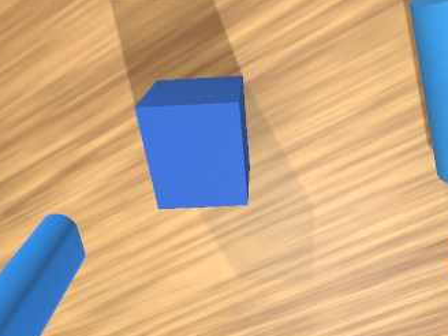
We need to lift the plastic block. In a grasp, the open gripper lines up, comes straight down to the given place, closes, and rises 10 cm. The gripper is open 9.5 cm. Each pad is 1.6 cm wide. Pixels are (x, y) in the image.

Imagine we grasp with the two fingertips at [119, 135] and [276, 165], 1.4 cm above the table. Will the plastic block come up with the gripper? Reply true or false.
true
